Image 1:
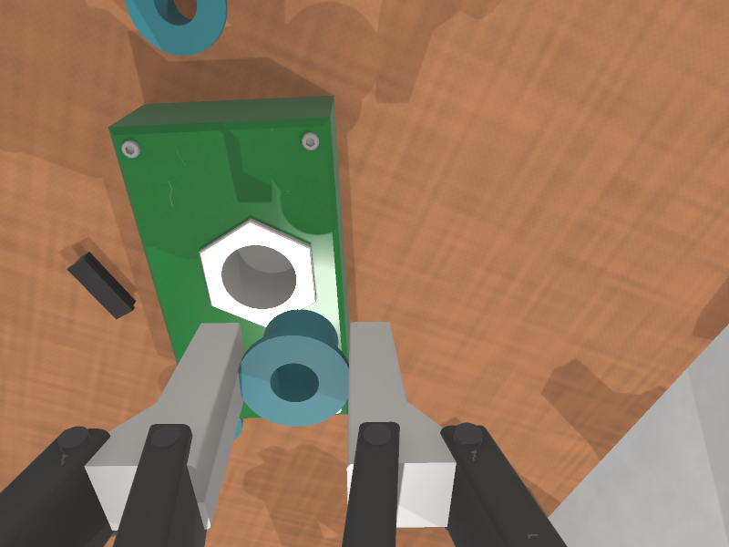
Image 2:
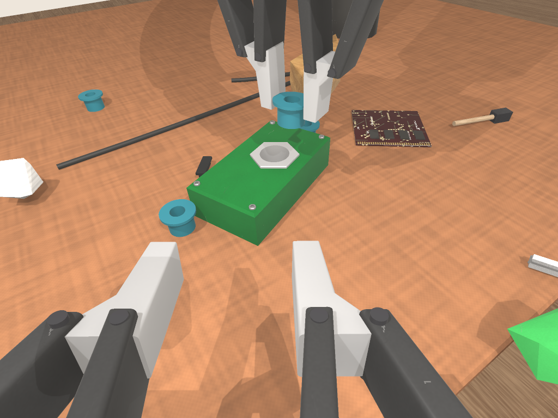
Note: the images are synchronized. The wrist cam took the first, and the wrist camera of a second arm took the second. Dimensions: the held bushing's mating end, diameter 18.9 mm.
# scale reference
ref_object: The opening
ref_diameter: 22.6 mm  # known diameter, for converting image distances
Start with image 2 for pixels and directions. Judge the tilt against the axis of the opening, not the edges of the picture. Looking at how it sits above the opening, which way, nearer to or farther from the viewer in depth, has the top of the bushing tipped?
Away from the viewer
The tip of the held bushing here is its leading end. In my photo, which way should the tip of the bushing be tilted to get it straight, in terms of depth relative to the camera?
Away from the camera
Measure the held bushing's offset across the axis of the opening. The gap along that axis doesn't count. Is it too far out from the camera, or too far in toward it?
Too far in toward the camera, 9.0 mm.
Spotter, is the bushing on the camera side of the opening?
Yes
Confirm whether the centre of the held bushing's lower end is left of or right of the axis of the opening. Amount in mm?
right, 12.6 mm
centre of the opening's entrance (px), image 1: (259,278)
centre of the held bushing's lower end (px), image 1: (300,341)
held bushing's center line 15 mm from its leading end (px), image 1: (295,379)
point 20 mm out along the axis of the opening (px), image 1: (247,316)
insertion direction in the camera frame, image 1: [-0.01, -0.51, 0.86]
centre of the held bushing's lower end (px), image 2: (291,122)
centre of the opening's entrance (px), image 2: (274,153)
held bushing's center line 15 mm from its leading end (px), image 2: (291,101)
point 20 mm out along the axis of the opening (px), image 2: (273,130)
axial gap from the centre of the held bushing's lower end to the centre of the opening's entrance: 30.9 mm
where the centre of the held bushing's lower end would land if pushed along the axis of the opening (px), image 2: (291,159)
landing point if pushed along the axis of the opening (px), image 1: (310,278)
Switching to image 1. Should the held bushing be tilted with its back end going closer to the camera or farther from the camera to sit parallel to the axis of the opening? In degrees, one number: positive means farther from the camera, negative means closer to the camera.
3.7
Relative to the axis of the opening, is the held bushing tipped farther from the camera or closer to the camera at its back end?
closer
